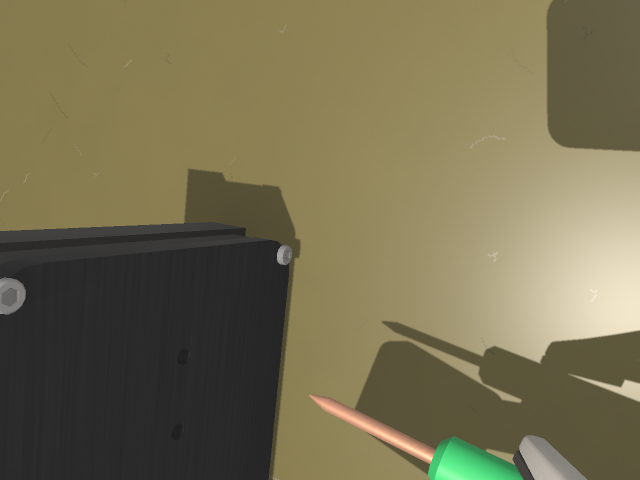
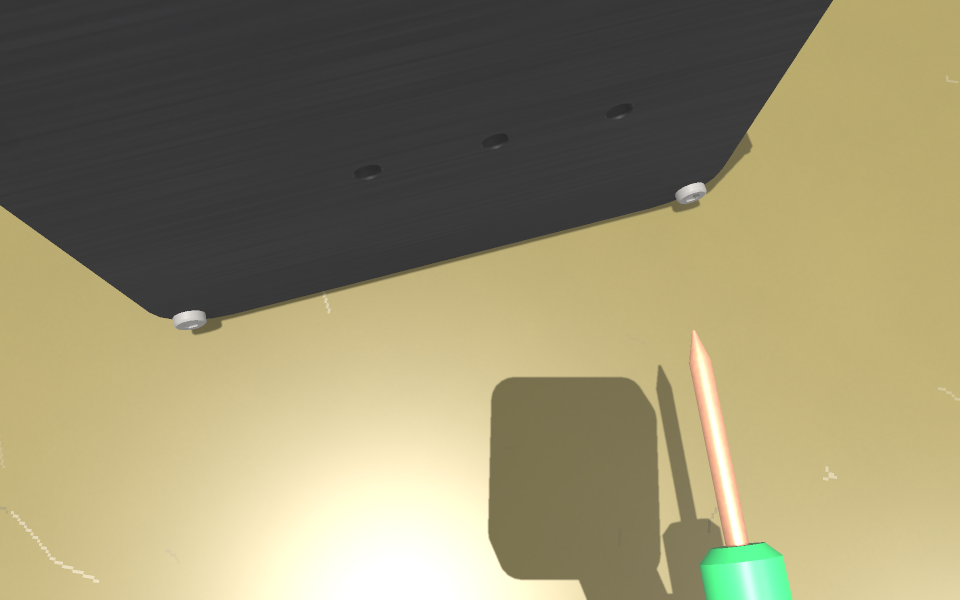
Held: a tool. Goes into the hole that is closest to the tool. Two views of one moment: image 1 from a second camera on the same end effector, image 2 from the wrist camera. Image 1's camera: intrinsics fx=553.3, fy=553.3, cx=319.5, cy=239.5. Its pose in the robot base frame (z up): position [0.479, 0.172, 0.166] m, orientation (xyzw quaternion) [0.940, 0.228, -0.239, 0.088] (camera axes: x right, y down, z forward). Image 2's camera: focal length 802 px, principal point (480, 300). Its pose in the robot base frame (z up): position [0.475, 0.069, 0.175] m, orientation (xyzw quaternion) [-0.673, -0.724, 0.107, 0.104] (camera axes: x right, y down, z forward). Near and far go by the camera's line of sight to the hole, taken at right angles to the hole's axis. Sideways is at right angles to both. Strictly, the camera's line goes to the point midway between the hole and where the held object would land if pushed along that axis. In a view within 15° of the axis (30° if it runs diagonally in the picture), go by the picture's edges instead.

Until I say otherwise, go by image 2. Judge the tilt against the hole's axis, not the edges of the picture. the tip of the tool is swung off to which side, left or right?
right
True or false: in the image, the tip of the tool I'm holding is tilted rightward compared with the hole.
True
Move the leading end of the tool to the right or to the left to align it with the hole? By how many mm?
right, 0.8 mm
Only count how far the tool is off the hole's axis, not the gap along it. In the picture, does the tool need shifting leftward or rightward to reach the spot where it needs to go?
It needs shifting rightward.
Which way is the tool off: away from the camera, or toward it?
away
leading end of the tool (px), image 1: (309, 395)
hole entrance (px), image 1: (183, 356)
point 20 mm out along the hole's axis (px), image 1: (241, 376)
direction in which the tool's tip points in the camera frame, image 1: [-0.84, -0.29, 0.45]
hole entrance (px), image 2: (619, 111)
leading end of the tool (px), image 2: (693, 330)
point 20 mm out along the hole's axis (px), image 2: (657, 217)
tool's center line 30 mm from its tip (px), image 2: (733, 526)
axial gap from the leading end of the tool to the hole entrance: 39.1 mm
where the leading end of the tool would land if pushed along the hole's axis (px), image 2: (616, 118)
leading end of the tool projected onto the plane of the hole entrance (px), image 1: (189, 355)
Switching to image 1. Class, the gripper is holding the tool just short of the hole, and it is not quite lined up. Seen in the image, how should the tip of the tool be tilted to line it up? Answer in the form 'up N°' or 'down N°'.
down 7°
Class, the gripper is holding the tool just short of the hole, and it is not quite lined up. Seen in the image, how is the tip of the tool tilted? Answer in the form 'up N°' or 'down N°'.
up 7°
